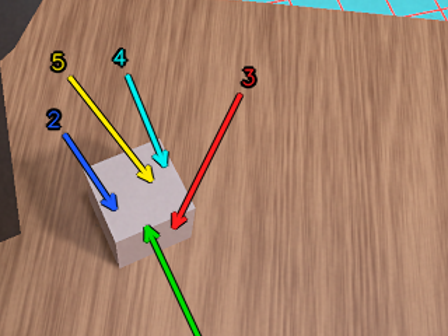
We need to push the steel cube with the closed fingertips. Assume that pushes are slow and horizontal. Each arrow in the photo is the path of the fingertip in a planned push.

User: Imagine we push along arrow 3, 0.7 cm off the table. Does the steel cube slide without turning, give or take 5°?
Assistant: No.

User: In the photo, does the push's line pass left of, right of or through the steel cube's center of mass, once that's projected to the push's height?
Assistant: Right of it

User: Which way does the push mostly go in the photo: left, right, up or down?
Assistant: down
